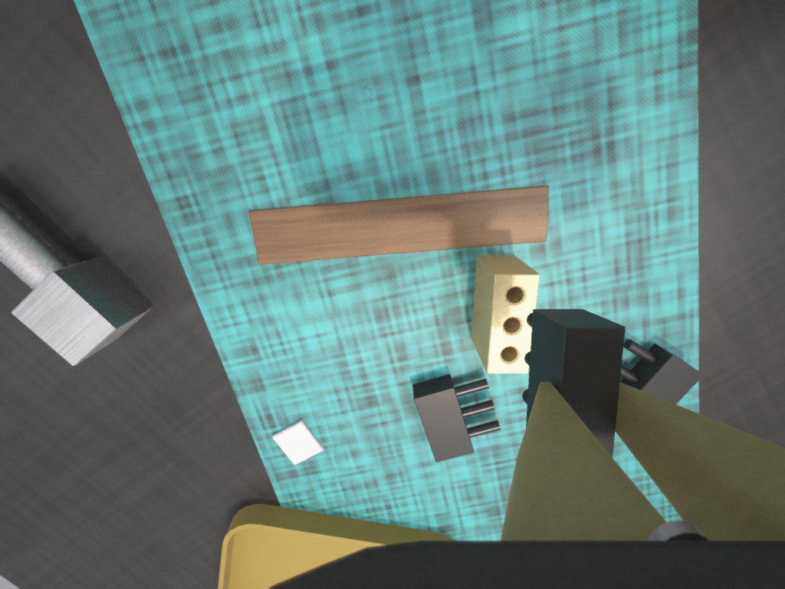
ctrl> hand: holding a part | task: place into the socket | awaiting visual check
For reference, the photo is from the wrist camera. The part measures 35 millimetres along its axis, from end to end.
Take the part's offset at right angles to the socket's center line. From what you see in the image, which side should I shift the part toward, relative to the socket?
The right

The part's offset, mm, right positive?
-2.8 mm

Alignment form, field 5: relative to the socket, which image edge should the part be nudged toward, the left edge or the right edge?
Right edge

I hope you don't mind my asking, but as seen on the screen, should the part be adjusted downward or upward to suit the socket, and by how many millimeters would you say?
Downward, 1.8 mm

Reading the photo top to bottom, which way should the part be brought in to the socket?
Toward the bottom

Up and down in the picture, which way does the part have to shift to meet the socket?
Down

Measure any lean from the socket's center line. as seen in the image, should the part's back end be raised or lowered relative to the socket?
it should be lowered.
